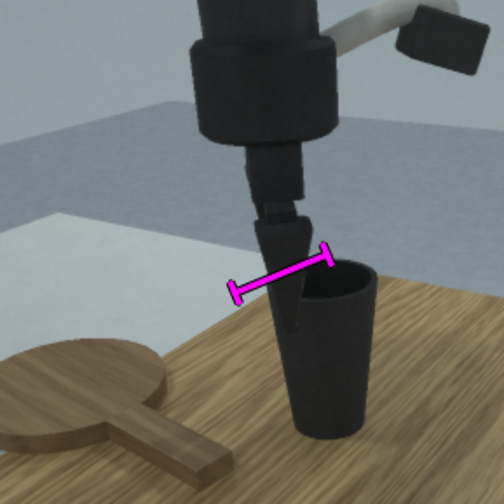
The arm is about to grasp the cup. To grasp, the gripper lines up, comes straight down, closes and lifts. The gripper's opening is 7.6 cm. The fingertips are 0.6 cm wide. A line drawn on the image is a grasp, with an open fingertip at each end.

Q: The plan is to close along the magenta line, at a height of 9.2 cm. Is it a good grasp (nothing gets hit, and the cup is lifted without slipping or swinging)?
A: No
